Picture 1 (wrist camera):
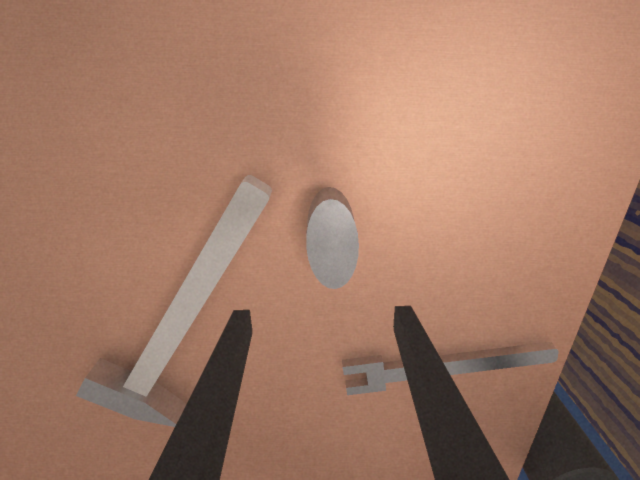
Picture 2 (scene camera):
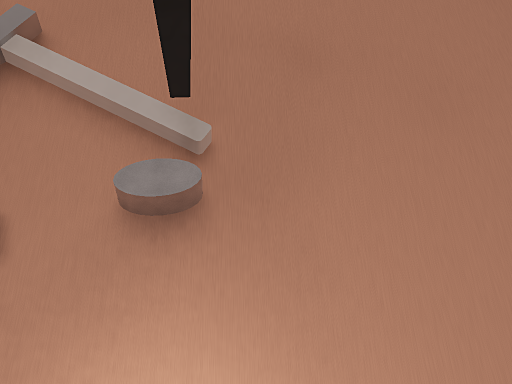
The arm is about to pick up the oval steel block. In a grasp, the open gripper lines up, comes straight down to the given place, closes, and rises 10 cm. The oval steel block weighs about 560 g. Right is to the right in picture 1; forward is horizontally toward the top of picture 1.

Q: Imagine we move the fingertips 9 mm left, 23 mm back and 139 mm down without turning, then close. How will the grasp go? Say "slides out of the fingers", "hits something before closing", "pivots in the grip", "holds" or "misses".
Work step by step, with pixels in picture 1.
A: Open fingertips: (269, 237) and (346, 235)
Their height above the table: 16 mm
Way in: a finger hits the oval steel block at (354, 236).
Answer: hits something before closing

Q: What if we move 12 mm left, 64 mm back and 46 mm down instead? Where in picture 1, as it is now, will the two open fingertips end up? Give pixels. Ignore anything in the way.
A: (251, 359) and (350, 357)
